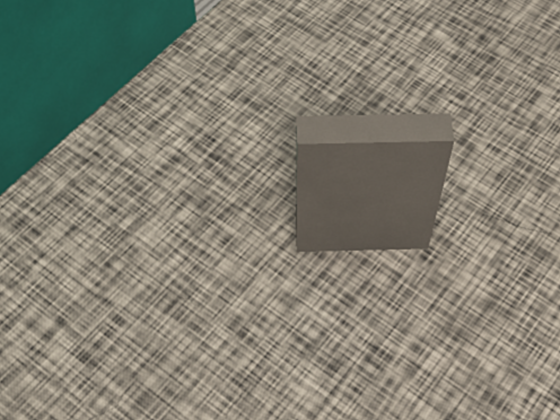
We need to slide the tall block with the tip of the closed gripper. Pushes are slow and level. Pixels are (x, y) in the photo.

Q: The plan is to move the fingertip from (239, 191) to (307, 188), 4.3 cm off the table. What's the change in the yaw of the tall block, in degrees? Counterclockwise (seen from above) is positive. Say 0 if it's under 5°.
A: 0
